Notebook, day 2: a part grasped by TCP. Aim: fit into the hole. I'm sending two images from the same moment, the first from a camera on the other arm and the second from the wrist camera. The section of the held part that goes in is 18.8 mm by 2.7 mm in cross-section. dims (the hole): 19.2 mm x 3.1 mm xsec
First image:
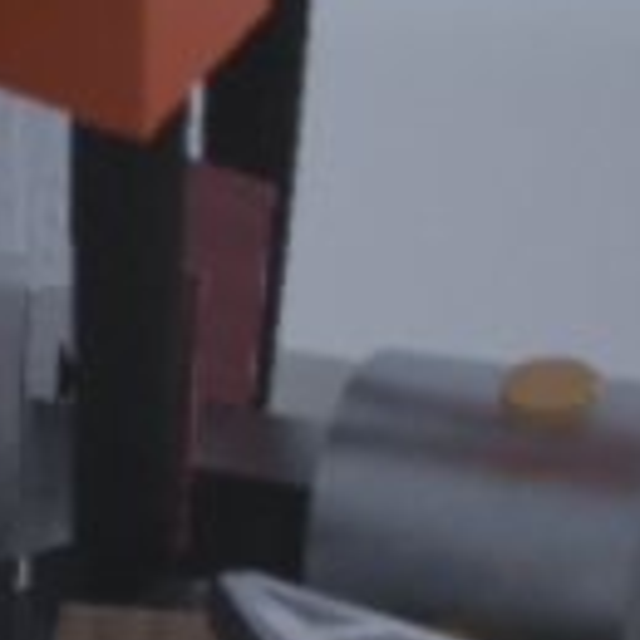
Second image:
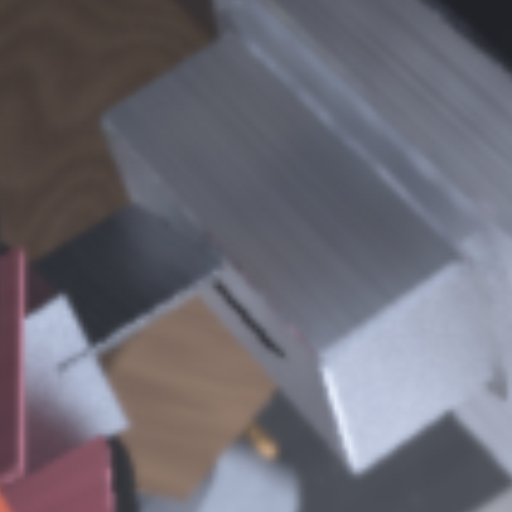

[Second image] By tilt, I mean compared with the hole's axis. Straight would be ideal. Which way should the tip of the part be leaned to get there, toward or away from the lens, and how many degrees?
Toward the lens, 2.4°

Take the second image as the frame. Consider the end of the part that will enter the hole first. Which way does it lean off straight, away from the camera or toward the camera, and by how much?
Away from the camera, 2.4°

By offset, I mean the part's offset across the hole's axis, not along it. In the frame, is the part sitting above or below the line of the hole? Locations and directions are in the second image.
Above

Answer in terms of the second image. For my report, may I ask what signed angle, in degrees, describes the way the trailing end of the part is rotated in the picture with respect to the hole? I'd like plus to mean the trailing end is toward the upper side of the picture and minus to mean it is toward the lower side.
+1.9°
